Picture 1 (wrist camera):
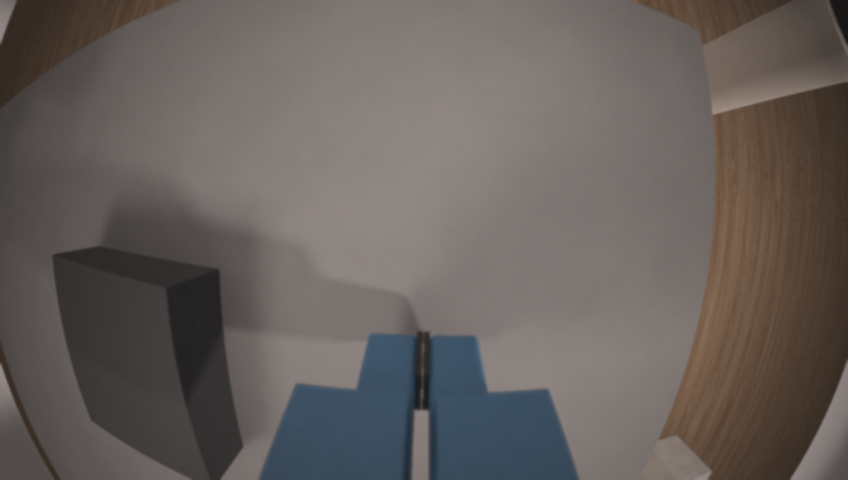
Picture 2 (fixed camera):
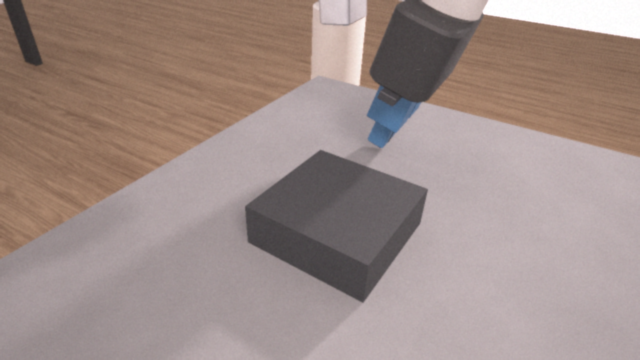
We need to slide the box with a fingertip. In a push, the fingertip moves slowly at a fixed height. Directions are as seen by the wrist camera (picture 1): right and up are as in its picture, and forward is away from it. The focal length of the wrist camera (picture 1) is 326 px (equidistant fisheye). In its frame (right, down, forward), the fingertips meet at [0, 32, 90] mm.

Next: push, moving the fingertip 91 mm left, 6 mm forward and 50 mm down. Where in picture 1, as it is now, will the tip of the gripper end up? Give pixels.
[204, 437]

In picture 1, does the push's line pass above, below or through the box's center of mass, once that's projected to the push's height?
Below it

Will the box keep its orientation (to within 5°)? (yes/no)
no

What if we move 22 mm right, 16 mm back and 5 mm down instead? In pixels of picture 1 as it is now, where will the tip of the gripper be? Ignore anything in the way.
[512, 385]
